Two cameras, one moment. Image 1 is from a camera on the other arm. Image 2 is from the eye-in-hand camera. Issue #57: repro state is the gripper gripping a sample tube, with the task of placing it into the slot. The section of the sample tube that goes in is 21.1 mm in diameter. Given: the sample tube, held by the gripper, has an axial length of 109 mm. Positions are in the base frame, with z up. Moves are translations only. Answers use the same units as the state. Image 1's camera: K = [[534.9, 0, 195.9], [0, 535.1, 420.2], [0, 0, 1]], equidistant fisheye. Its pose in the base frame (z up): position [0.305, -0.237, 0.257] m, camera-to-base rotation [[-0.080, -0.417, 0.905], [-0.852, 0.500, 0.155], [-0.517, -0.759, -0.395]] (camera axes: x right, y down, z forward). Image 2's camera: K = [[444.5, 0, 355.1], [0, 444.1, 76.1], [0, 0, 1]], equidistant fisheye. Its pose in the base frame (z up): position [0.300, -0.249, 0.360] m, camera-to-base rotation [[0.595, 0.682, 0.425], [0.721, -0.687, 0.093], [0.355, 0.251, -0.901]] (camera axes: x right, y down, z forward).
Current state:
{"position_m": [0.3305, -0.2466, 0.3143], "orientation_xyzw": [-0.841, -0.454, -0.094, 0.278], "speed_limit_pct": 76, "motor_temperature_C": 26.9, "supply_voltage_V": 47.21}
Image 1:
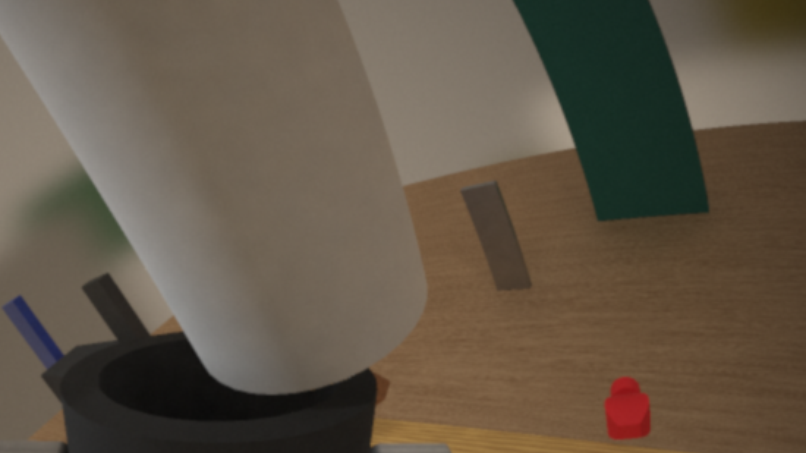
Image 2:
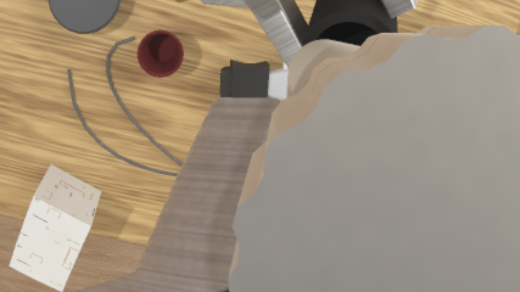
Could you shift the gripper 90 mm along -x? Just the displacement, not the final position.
[-0.0900, 0.0000, 0.0000]

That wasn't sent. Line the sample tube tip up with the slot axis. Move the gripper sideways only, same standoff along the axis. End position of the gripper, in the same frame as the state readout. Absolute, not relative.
[0.3317, -0.2395, 0.3184]

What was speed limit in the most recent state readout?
76%
